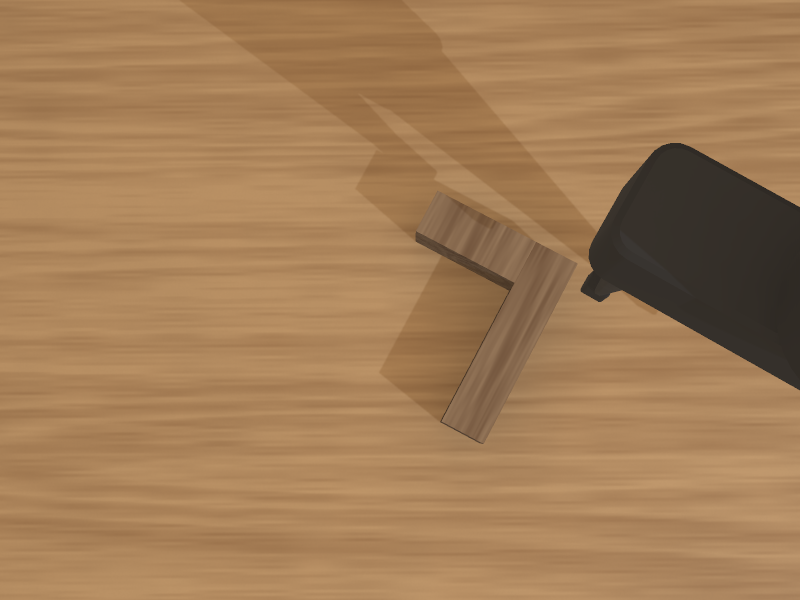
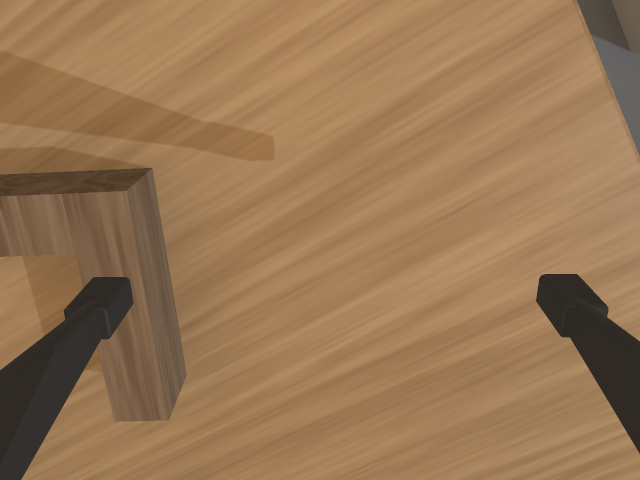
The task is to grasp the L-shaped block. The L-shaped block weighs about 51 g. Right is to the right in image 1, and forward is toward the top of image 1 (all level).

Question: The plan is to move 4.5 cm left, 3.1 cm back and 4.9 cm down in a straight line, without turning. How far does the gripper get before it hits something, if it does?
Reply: About 6.4 cm
